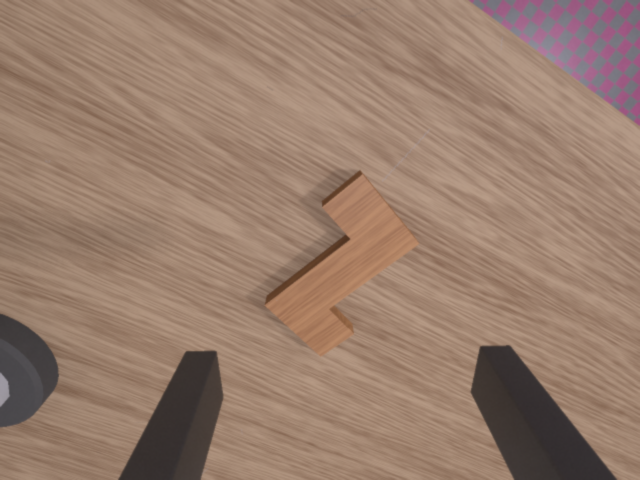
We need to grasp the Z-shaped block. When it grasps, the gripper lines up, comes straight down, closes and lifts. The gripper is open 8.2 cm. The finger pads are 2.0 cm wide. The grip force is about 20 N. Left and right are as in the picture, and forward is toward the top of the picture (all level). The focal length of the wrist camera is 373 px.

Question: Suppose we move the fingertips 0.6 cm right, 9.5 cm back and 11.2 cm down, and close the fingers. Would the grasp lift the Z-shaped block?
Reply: No.

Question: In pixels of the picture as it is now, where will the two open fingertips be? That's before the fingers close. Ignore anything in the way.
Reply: (280, 362) and (397, 360)

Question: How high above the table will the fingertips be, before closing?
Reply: 0.7 cm

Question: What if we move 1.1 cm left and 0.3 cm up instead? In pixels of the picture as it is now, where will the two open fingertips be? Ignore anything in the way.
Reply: (181, 383) and (443, 378)

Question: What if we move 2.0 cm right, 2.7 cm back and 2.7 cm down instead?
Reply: (290, 378) and (485, 374)

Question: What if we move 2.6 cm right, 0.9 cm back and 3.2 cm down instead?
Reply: (303, 332) and (501, 329)

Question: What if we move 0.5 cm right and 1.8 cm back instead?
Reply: (242, 415) and (481, 411)
